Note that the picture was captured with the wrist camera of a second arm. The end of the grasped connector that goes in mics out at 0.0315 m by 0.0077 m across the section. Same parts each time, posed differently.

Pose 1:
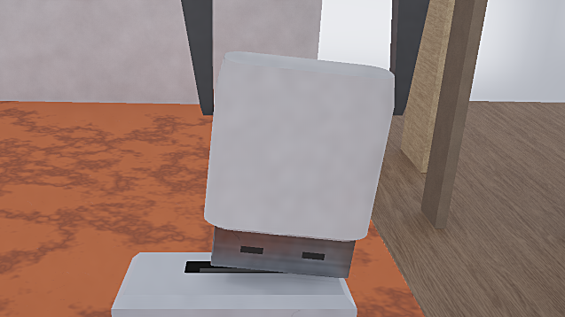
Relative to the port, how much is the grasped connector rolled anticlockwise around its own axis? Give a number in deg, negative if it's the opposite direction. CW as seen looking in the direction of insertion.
0
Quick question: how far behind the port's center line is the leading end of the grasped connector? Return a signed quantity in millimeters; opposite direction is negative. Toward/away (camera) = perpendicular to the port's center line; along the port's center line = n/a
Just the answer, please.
-4.4
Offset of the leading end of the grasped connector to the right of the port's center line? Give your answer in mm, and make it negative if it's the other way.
6.2
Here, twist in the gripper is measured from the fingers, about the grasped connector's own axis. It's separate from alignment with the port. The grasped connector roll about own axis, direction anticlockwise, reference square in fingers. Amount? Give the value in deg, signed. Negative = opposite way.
0
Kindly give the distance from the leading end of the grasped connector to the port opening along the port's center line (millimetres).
2.3 mm

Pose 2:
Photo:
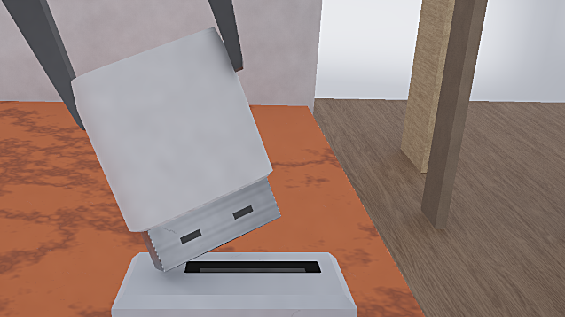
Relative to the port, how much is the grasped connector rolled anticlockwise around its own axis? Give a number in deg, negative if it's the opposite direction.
24
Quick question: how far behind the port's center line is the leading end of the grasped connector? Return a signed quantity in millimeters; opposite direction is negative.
0.0
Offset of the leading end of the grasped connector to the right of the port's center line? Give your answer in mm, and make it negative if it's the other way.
-7.9
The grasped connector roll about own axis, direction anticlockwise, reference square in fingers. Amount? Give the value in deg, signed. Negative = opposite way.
24
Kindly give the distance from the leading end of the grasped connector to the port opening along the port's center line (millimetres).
6.0 mm

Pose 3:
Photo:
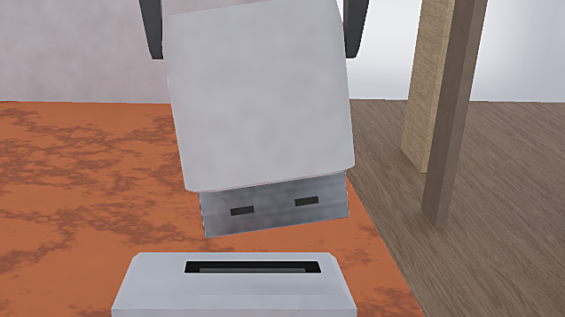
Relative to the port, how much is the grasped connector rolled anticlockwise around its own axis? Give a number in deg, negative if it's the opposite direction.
3
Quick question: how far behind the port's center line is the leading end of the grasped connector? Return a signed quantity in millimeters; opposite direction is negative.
-8.6
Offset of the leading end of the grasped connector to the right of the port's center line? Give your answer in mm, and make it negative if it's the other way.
5.1
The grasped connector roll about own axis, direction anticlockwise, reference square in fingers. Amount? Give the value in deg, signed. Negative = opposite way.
0
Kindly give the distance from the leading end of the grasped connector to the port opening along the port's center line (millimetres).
13.4 mm

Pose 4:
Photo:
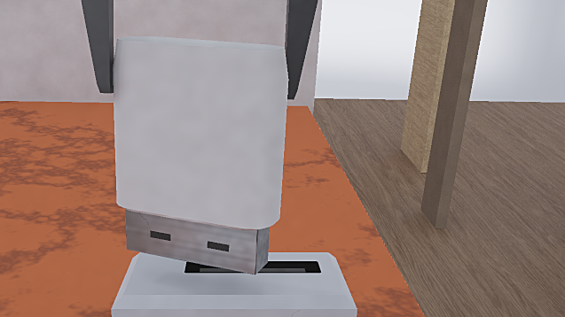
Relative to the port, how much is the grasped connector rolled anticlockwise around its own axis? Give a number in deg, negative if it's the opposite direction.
-22
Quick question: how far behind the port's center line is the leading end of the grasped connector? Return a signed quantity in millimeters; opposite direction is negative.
-9.1
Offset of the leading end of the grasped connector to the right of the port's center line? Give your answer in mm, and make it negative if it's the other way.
-13.0
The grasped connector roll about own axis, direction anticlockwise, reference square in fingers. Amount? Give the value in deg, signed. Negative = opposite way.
-22
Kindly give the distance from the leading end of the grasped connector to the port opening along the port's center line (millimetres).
5.9 mm

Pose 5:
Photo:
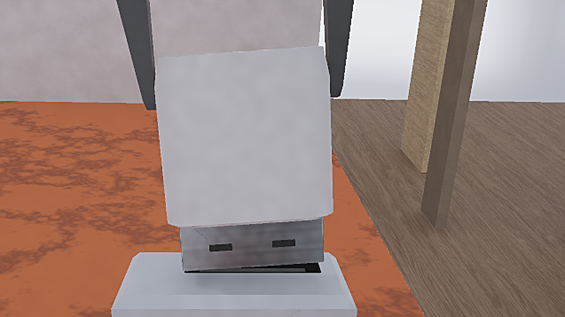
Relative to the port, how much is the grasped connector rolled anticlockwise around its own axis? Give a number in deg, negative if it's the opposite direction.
1
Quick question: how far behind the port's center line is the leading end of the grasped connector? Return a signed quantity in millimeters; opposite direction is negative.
-7.5
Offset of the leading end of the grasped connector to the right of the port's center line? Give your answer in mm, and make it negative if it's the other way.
0.1
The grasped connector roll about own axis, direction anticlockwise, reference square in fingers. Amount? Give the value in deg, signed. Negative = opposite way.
0
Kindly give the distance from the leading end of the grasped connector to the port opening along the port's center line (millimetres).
3.9 mm

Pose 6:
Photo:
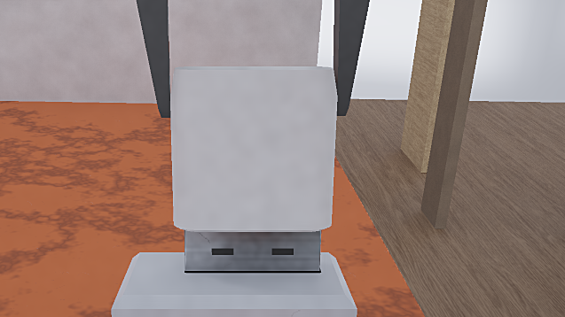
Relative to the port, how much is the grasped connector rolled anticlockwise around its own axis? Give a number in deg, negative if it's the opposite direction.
0
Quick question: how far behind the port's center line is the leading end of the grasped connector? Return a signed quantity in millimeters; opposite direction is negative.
-0.3
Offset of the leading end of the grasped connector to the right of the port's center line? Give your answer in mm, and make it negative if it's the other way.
-0.1
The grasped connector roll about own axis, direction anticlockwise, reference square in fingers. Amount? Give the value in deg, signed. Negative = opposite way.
-4
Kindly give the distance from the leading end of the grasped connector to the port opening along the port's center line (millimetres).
0.2 mm
